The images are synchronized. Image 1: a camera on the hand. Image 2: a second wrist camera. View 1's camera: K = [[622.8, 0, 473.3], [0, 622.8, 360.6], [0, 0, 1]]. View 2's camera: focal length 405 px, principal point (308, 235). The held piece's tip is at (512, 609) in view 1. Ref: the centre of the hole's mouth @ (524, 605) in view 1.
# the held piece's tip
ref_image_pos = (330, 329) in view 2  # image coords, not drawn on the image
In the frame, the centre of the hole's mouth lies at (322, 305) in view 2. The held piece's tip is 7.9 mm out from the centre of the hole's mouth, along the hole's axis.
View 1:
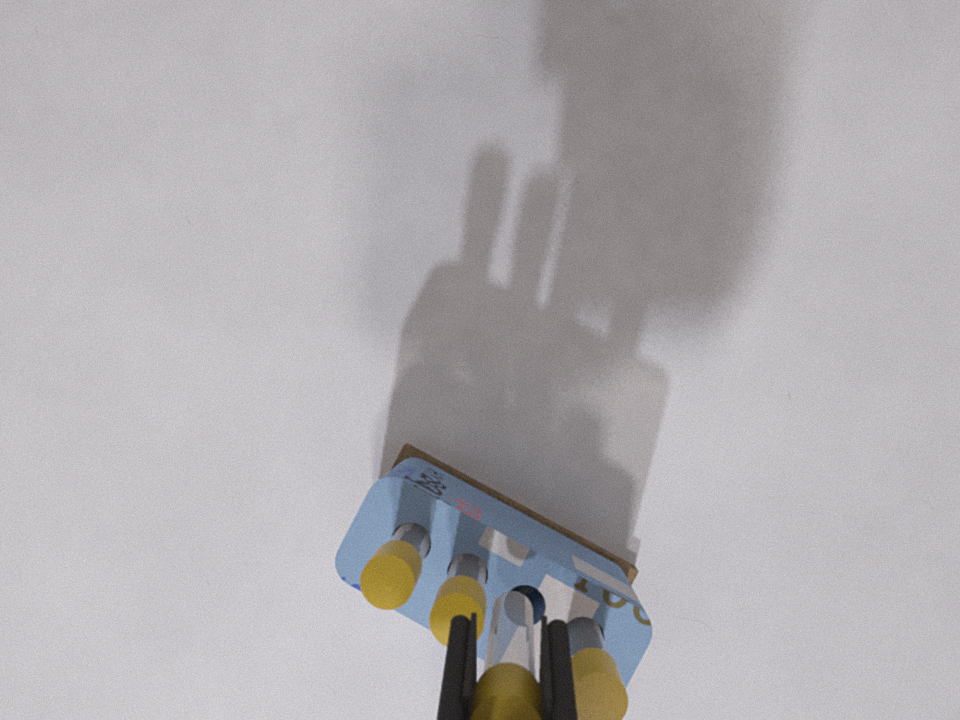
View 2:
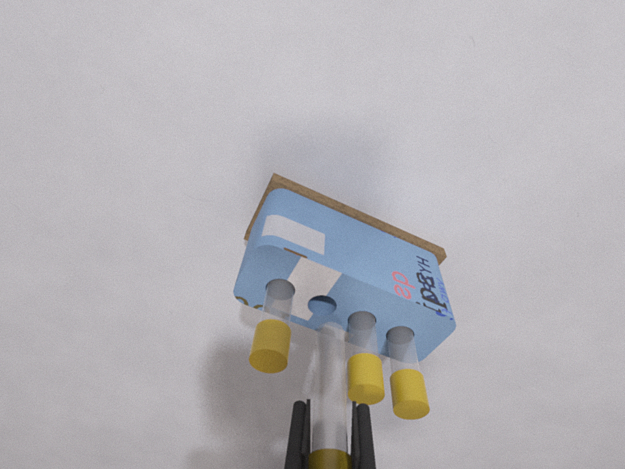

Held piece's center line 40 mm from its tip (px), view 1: (507, 709)
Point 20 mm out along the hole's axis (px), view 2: (319, 359)
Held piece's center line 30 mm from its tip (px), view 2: (329, 430)
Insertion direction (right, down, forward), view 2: [0.06, -0.59, 0.80]
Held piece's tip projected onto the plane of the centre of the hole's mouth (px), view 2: (330, 310)
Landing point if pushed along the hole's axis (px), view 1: (512, 596)
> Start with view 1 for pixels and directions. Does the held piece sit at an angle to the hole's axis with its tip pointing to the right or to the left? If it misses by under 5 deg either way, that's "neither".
neither
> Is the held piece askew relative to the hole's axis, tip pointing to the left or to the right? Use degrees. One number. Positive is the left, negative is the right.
-1
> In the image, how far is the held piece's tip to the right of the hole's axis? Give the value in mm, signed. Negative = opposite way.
-2.6
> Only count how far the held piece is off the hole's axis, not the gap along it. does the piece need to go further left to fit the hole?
no
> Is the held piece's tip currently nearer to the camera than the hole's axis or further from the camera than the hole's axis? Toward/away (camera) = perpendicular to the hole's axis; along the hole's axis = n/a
Nearer
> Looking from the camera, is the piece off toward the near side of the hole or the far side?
Near side
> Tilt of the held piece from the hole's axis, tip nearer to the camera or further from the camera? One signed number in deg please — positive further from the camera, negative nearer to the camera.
2
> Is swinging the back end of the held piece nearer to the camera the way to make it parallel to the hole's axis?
No
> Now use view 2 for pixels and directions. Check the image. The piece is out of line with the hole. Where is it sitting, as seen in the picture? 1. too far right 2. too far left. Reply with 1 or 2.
1
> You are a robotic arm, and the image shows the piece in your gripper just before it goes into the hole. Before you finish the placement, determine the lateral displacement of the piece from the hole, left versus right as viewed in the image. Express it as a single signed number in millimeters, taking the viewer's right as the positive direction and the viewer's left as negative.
+2.7 mm
